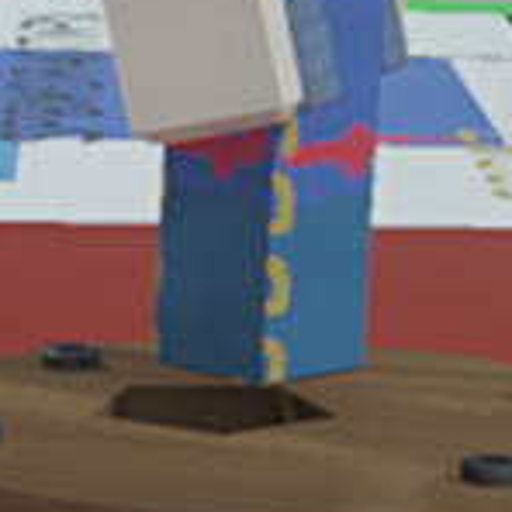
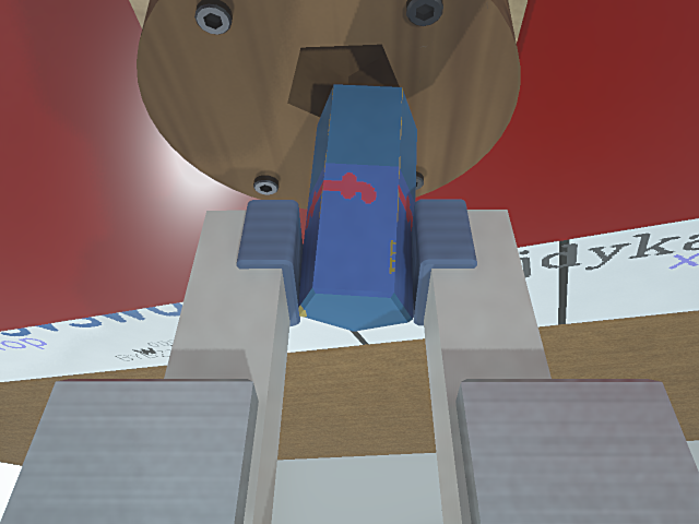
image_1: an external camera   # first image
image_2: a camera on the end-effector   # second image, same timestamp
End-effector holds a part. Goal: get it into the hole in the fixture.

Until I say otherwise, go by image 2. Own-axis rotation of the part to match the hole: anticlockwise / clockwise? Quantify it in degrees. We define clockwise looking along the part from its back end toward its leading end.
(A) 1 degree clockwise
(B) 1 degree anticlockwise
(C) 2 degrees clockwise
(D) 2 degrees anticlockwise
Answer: D
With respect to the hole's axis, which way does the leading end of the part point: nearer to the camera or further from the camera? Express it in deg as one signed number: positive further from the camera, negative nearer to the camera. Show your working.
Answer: If it were straight, the part would be seen about 48° from end-on
It's seen about 50° from end-on
Its back end leans 50 - 48 = 2° further from the camera, so its leading end points nearer to the camera
So: -2
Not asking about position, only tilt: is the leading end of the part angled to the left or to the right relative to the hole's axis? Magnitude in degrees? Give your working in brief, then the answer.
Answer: Leading end at x=367, y=114
30 mm back along its center line: x=357, y=252
If it were straight, that would be at x=369, y=249
The difference has a component of 11.7 px to the left
At about 5.87 px/mm, that's 11.7 / 5.87 = 2.0 mm
Its back end leans asin(2.0 / 30) = 4° that way, so its leading end points to the right
So: right, 4 degrees
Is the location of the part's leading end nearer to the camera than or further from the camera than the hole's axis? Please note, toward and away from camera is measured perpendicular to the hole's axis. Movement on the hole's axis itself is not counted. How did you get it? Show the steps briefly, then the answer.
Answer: Image 2: leading end at x=367, y=114, hole at x=344, y=87
Image 1: leading end at x=256, y=358, hole at x=211, y=407
Let g be the gap along the axis, d the offset away from image 2's camera, and s the offset to the right in image 2
s ≈ 4.4 mm
In image 2 it looks 4.9 mm out along the axis: 0.71 g + 0.7 d - 0.02 s = 4.9
In image 1 it looks 4.7 mm out along the axis: 0.98 g - 0.06 d + 0.21 s = 4.7
Solving: g = 4.0 mm, d = 3.0 mm
So: further
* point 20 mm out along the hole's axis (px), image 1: x=216, y=199
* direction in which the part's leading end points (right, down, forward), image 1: [-0.07, 0.96, 0.28]
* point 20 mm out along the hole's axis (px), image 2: x=343, y=171
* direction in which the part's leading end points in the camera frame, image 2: [0.07, -0.90, 0.42]
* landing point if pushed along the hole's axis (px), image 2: x=367, y=98
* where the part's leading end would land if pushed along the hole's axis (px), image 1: x=255, y=400
